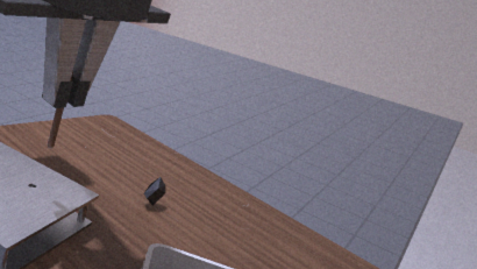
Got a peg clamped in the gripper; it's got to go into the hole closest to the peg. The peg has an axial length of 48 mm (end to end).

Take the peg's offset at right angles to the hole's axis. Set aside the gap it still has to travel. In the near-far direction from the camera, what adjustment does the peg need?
Move it farther from the camera.

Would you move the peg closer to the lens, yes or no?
No

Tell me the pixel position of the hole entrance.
(32, 185)

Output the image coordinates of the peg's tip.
(49, 147)

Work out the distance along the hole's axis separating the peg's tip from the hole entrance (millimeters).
30.4

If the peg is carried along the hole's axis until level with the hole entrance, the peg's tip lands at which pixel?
(40, 192)
